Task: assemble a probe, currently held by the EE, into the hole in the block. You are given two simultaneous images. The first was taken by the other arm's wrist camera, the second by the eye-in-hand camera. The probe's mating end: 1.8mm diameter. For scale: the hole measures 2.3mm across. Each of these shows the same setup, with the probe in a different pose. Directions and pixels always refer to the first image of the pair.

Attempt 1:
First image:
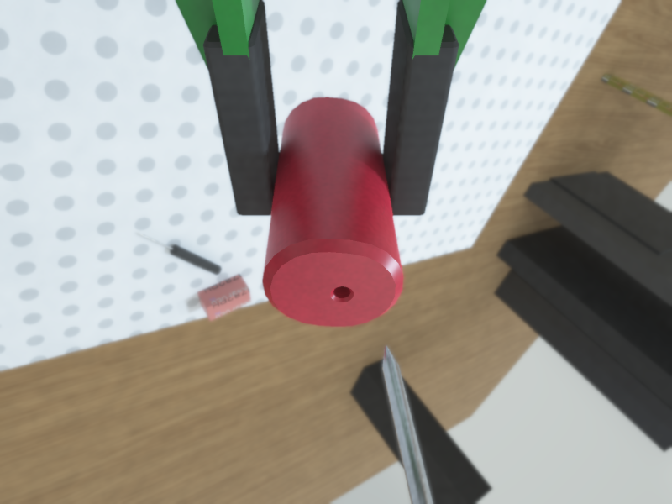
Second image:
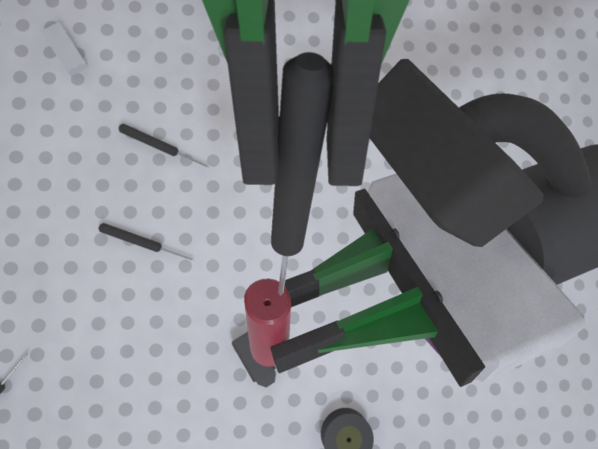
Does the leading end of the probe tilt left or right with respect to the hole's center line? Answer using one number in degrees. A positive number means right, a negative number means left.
-5
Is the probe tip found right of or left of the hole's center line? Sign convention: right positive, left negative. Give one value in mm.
+4.9
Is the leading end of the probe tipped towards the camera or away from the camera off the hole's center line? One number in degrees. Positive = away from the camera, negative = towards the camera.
+1

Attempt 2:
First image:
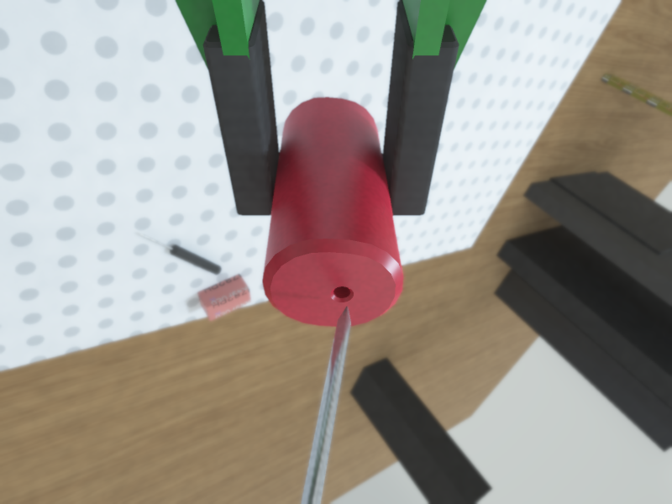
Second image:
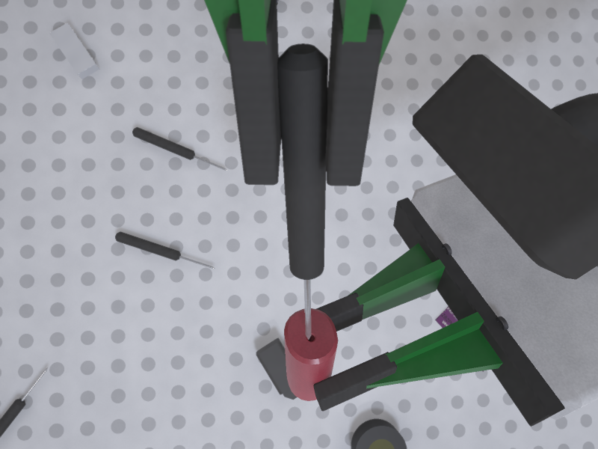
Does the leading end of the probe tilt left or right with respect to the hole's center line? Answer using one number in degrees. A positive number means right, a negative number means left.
+10
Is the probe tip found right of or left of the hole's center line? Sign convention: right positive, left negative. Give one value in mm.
+0.6
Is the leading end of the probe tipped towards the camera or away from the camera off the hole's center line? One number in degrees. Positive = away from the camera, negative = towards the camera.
+2

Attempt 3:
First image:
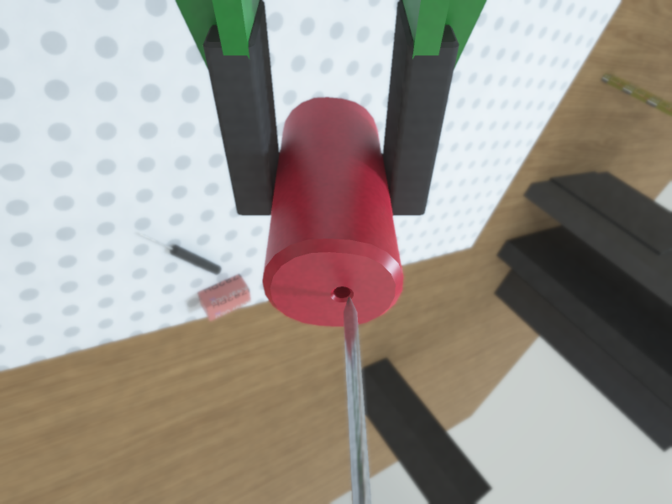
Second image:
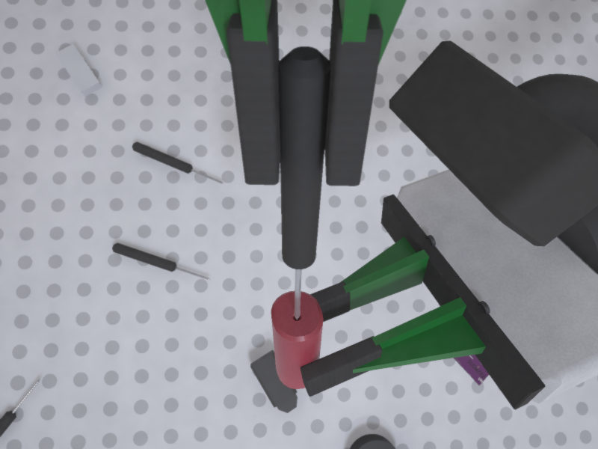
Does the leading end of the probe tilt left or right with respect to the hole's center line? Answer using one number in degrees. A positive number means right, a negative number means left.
0
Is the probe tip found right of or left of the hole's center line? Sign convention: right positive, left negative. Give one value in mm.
+1.0
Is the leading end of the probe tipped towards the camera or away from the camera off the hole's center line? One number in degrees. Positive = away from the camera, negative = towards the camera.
+1

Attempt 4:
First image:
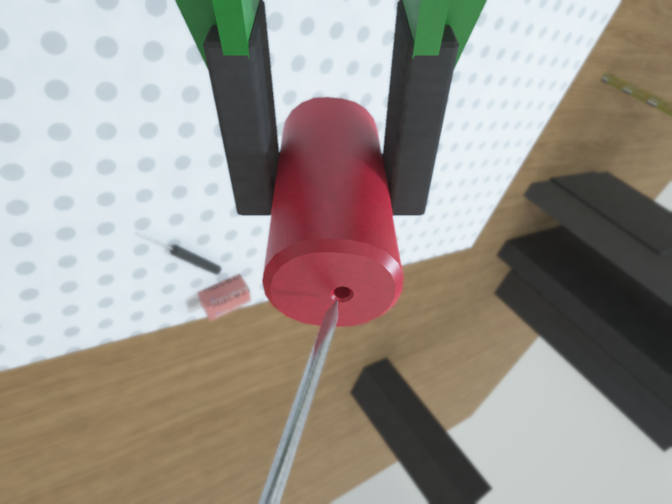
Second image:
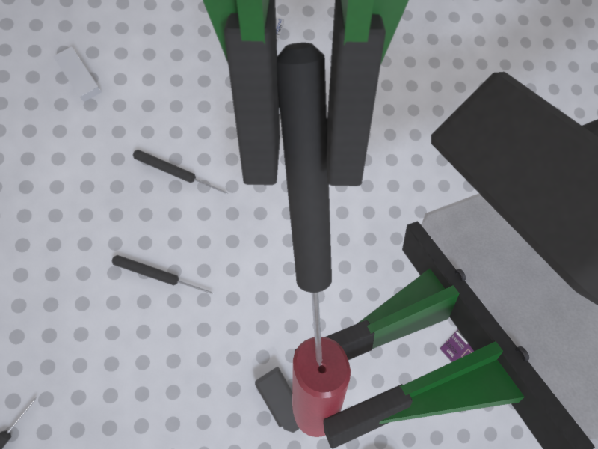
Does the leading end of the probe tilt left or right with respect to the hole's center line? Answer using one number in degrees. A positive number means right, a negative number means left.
+15
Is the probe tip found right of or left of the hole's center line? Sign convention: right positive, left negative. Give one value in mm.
-0.8
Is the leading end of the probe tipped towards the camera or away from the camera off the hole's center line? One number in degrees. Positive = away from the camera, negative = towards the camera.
+1

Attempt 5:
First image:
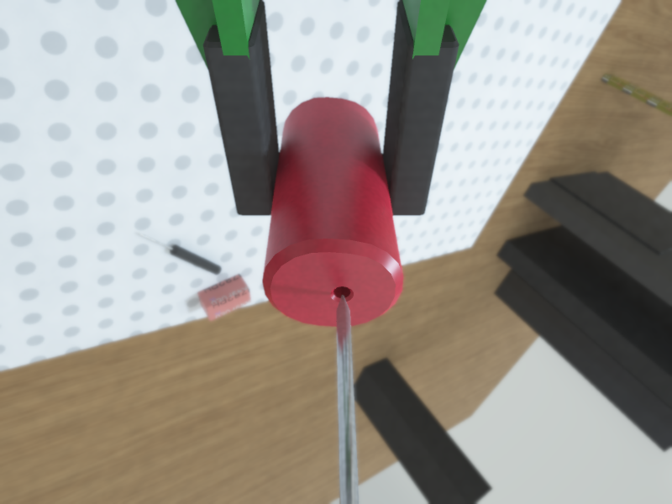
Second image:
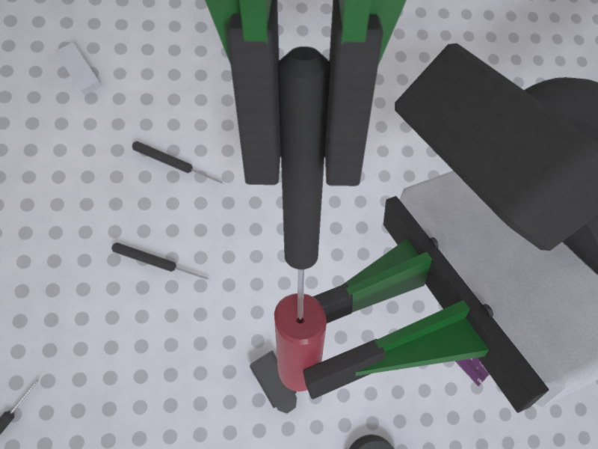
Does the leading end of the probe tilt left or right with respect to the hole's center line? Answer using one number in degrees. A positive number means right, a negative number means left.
0
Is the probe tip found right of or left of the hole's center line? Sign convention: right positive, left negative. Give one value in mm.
+0.1
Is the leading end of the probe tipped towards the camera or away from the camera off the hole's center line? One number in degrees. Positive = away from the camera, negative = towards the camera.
0

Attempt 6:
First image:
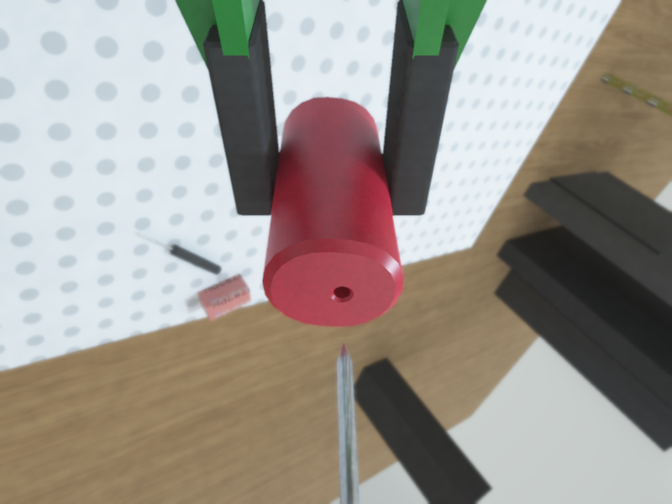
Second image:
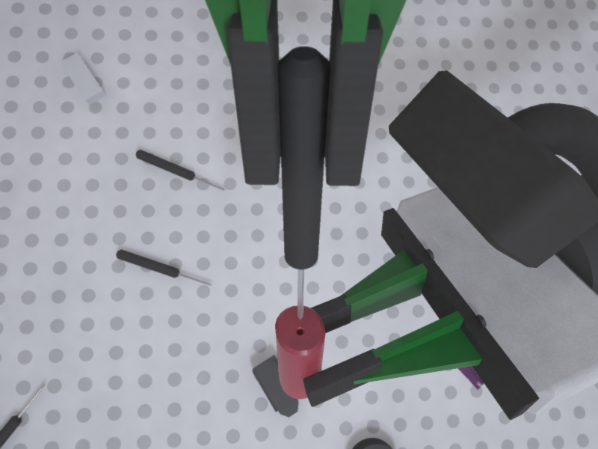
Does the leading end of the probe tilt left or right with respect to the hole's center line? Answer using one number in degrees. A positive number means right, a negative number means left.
0
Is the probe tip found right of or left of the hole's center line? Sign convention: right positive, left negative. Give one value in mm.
0.0
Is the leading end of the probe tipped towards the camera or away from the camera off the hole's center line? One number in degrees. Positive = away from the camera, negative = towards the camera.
0
